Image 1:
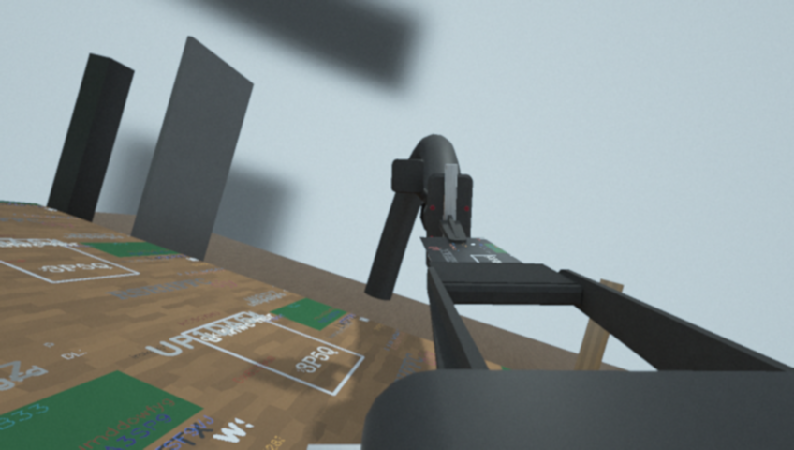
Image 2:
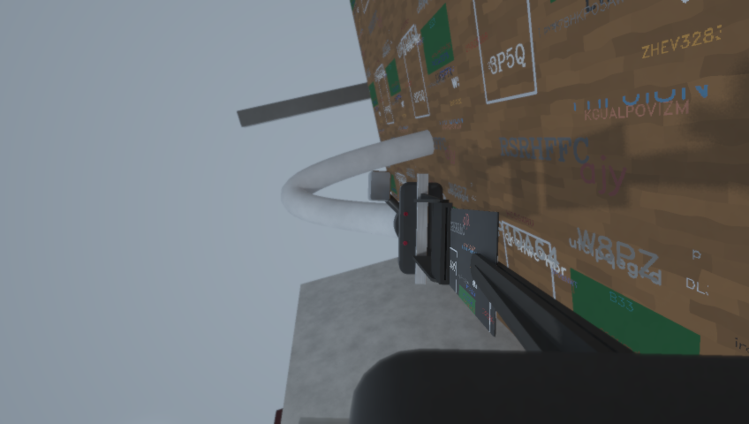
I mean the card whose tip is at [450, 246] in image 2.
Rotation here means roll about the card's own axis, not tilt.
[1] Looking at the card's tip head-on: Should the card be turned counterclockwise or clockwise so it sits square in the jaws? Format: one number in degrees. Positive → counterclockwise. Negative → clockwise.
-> 0
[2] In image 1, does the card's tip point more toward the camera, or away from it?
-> toward
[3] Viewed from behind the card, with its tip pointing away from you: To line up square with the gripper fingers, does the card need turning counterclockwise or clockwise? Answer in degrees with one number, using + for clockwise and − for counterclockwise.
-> 0
